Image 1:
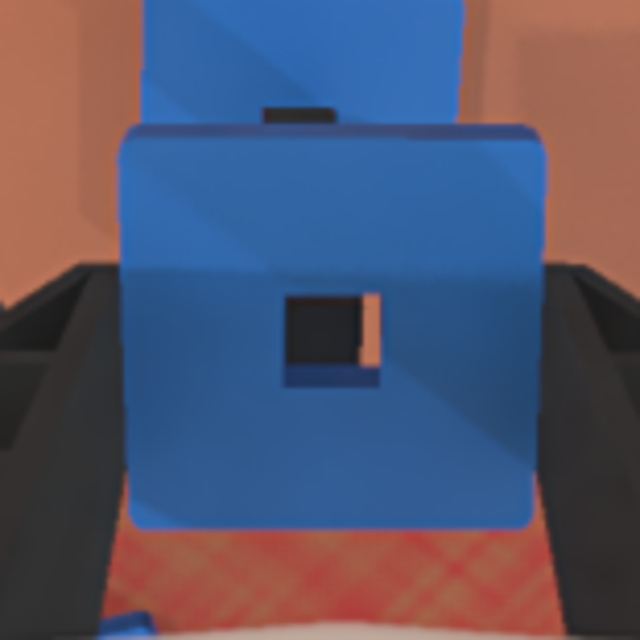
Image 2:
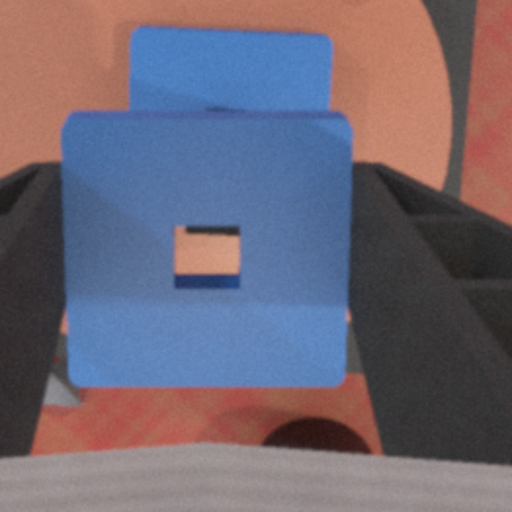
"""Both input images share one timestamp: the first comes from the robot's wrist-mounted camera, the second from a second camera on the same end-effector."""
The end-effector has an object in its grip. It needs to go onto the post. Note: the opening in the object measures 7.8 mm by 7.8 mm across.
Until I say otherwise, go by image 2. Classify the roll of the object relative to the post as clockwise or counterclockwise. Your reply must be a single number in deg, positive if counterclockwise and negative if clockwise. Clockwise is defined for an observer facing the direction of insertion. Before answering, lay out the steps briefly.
Across its leading end, its midline runs from [69, 243] to [344, 243]
Matched to the post, that would run from [69, 238] to [344, 248]
So it's rolled about 2° counterclockwise
=> +2
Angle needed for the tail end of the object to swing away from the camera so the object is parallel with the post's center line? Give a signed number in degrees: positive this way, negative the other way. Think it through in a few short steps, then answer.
Leading end at [206, 243]
10 mm back along its center line: [206, 273]
If it were straight, that would be at [202, 267]
The difference has a component of 5.0 px away from the camera
At about 8.53 px/mm, that's 5.0 / 8.53 = 0.6 mm
Its tail end leans asin(0.6 / 10) = 3° that way, so its leading end points toward the camera
=> -3
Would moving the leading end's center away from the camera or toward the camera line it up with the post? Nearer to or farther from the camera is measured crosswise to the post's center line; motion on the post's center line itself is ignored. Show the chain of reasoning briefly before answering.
Image 2: leading end at [206, 243], post at [213, 208]
Image 1: leading end at [331, 321], post at [321, 343]
Let g be the gap along the axis, d the offset away from image 2's camera, and s the offset to the right in image 2
s ≈ -0.1 mm
In image 2 it looks 4.3 mm out along the axis: 0.25 g + 0.97 d = 4.3
In image 1 it looks -1.7 mm out along the axis: 0.41 g - 0.88 d - 0.25 s = -1.7
Solving: g = 3.4 mm, d = 3.6 mm
=> Toward
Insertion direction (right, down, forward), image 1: [-0.06, -0.41, 0.91]
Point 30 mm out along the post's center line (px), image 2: [200, 283]
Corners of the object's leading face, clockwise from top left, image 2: [65, 109], [348, 109], [340, 369], [73, 369]
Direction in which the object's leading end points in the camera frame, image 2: [0.00, -0.27, 0.96]
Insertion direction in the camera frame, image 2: [0.05, -0.20, 0.98]
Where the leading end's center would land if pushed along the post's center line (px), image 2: [208, 235]
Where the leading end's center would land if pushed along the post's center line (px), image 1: [329, 304]
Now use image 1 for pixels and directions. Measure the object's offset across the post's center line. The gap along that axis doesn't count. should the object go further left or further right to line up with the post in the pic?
further left
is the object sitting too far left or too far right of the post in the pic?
too far right
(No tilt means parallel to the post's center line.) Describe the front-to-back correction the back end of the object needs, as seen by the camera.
Leaning away from the camera
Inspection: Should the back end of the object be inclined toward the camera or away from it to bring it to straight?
The back end should be inclined 4° away from the camera.
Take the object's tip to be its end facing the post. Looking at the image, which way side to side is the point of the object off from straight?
Right
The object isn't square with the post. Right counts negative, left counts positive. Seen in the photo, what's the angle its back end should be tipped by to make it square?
-2°
